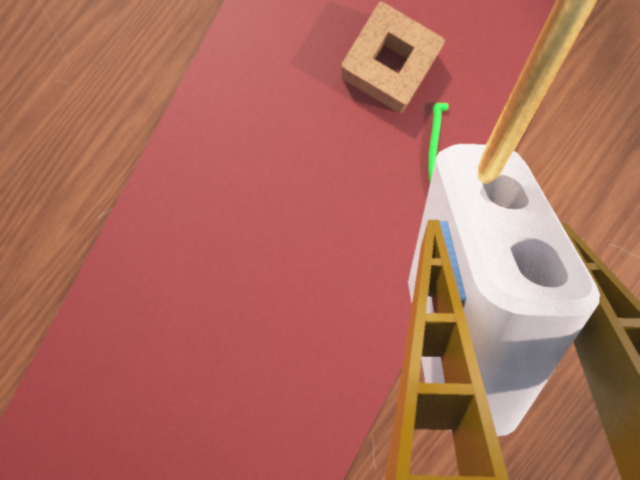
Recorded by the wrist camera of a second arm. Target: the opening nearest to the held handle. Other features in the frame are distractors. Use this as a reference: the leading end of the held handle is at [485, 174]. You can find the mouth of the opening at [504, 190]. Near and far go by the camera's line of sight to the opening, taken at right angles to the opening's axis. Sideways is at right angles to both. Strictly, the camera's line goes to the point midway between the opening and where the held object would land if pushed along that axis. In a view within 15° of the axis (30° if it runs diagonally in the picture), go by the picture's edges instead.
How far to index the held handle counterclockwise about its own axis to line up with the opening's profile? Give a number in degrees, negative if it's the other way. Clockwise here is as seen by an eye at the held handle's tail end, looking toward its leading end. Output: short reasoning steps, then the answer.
Across its leading end, its midline runs from [478, 172] to [491, 177]
Matched to the opening, that would run from [478, 174] to [491, 175]
So it's rolled about 23° clockwise
=> 23
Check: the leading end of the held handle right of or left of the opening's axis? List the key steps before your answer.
Leading end at [485, 174], opening at [504, 190]
Gap along the axis ≈ 4.5 mm
Pushed straight in, it lands at [480, 189]
Its miss has a component of 23.3 px left
Scale that way ≈ 4.12 px/mm
Offset = 23.3 / 4.12 = 5.7 mm
=> Left
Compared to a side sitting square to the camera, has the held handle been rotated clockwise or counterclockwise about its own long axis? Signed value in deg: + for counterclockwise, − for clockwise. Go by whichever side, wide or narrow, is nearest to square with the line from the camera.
6
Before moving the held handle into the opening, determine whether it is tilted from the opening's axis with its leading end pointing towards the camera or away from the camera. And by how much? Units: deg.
8° away
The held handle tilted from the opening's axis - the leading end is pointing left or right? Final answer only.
Left
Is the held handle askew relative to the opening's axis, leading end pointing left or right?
Left
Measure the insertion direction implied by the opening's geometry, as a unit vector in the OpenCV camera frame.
[-0.03, 0.74, 0.67]
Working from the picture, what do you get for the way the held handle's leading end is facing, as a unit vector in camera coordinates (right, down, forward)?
[-0.09, 0.60, 0.79]
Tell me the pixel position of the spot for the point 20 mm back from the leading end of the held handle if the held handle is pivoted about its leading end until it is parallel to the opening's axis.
[509, 99]
